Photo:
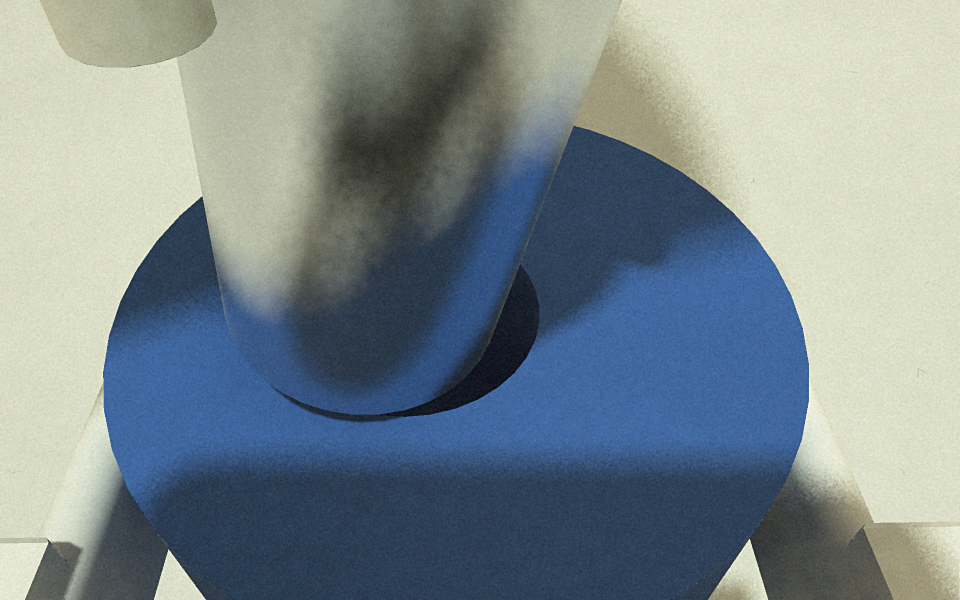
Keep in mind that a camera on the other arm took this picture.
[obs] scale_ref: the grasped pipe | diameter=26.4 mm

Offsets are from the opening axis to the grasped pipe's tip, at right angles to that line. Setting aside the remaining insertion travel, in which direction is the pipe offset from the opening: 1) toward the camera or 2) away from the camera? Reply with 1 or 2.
1
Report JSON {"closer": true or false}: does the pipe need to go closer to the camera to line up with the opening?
{"closer": false}
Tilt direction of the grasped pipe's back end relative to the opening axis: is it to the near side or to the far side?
near side
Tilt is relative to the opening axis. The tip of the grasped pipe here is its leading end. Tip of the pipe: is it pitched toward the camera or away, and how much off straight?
Away, 9°
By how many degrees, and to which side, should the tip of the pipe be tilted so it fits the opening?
9° to the right
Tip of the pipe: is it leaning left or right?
Left.
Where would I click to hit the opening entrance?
(411, 307)
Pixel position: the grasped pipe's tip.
(365, 291)
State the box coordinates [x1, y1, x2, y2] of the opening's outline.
[280, 223, 539, 415]
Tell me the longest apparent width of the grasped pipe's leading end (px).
273 px
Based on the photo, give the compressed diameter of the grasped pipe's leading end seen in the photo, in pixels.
221 px
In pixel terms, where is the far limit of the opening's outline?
(398, 223)
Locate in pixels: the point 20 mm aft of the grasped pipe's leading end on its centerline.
(380, 141)
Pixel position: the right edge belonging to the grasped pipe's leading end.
(494, 288)
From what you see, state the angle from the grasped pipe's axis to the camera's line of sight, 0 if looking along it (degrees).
35°
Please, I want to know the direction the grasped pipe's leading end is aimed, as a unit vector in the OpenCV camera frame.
[-0.19, 0.56, 0.81]
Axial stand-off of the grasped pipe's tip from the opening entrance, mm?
4.4 mm
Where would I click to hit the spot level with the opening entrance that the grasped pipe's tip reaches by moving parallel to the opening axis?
(369, 321)
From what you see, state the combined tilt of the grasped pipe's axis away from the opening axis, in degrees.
13°
